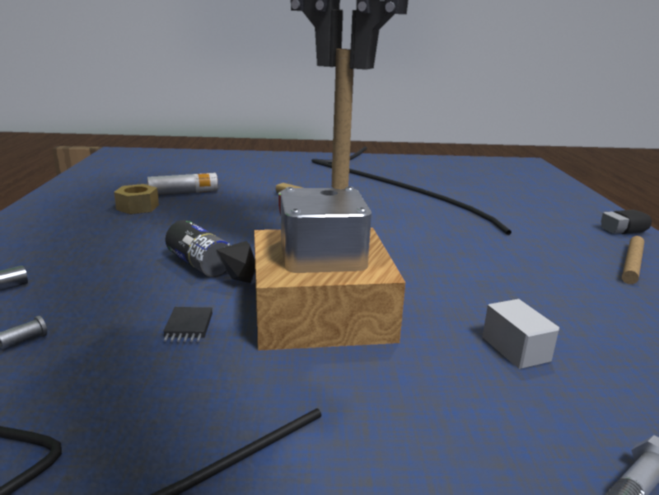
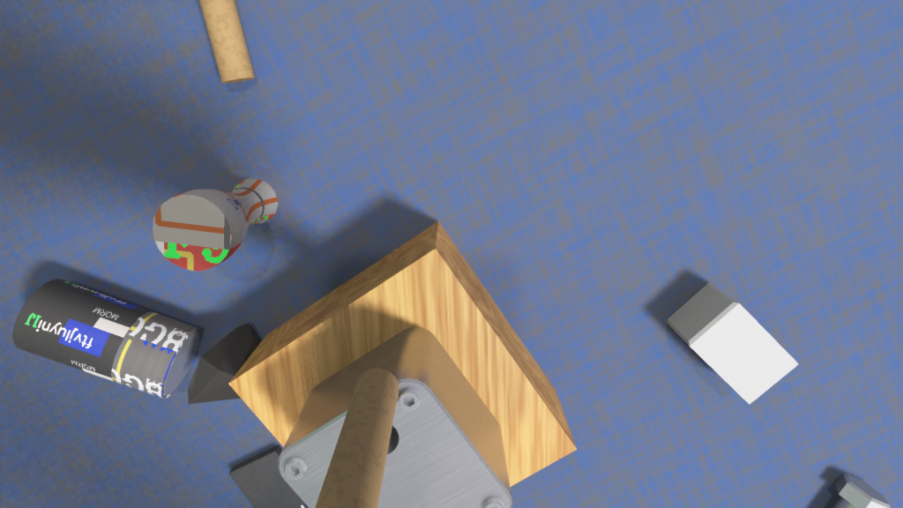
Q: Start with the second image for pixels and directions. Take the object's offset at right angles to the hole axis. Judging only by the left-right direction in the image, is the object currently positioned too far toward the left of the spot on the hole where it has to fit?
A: Yes

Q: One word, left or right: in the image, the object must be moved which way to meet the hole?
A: right

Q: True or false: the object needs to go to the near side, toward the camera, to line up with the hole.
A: False
